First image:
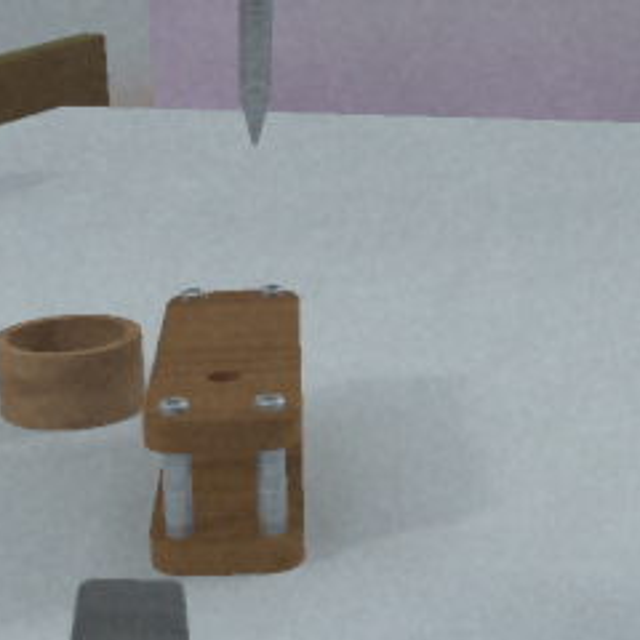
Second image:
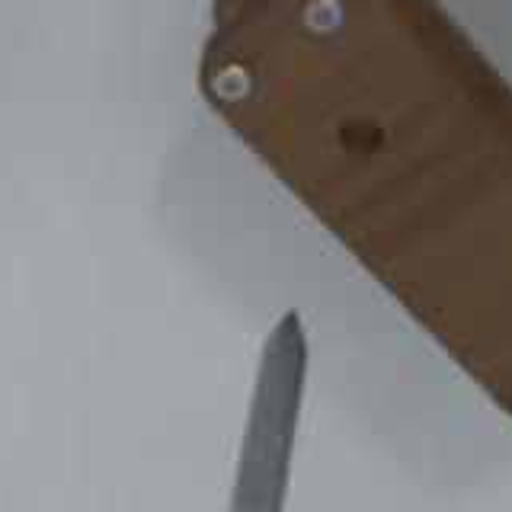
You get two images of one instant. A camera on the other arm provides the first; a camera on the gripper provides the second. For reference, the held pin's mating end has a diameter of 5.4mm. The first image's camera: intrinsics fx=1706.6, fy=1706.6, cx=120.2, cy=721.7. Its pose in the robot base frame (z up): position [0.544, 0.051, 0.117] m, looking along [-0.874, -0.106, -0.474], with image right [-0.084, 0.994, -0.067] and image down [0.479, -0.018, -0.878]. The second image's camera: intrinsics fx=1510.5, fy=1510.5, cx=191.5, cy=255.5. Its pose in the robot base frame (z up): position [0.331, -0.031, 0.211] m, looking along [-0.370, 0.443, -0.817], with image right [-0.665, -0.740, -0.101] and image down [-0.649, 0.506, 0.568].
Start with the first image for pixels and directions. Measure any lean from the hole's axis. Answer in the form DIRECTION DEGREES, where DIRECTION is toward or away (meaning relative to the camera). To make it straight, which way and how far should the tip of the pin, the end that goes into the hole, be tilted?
toward 3

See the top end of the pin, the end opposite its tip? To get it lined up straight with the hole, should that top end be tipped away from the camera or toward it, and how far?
Away from the camera, 3 degrees.

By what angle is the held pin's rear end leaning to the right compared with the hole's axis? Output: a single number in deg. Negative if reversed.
+2

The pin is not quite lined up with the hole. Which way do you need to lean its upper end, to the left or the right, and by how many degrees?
To the left, 2°

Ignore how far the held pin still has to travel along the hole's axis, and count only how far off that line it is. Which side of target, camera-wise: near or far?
Near.

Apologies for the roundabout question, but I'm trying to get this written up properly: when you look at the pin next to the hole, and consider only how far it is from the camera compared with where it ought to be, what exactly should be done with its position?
Move it farther from the camera

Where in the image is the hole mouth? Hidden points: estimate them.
(223, 376)

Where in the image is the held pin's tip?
(255, 145)

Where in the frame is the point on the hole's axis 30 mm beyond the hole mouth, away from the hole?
(217, 205)

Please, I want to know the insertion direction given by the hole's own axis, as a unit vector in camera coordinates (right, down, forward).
[0.07, 0.88, 0.47]

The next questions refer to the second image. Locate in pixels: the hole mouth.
(360, 135)

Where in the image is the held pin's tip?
(292, 311)

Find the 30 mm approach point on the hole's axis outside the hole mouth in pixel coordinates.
(358, 256)

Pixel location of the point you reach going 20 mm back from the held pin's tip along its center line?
(273, 417)

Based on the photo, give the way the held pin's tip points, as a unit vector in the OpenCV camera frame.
[0.16, -0.55, 0.82]

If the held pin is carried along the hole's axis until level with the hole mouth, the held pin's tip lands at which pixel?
(305, 142)

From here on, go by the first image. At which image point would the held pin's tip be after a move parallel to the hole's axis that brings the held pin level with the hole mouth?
(261, 382)
